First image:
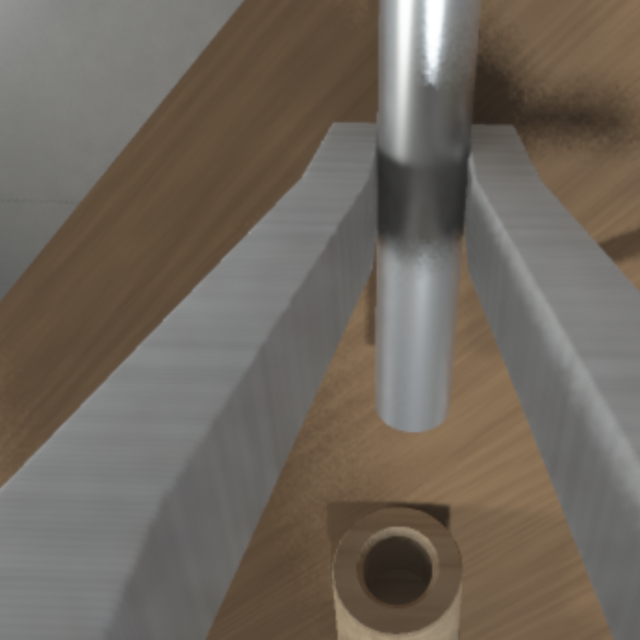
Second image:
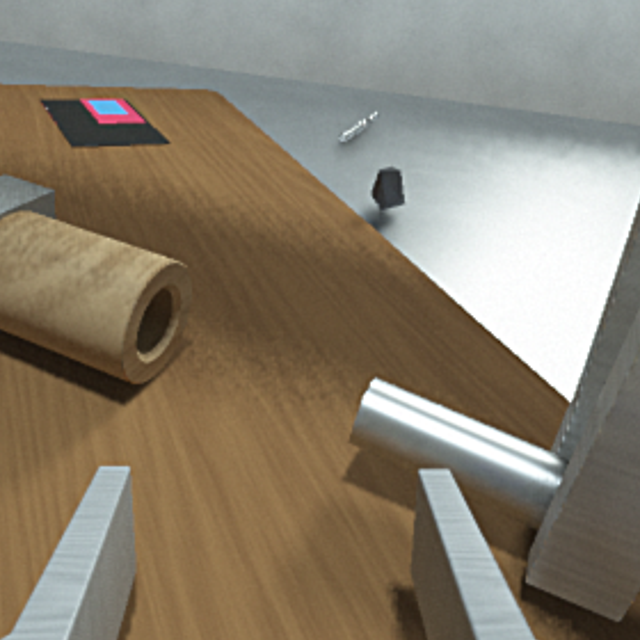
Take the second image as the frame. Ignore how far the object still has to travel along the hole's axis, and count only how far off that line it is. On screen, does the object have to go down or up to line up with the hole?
Up

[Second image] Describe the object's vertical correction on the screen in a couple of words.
Move it up

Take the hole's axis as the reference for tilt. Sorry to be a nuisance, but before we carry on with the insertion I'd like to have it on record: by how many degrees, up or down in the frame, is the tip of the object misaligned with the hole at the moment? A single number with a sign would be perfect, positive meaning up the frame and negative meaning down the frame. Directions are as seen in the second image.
+3°

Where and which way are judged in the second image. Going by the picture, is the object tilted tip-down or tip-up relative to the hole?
tip-up

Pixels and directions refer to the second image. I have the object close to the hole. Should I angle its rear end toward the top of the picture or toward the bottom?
Top

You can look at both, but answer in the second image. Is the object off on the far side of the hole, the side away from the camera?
No

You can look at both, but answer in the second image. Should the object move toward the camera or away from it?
away
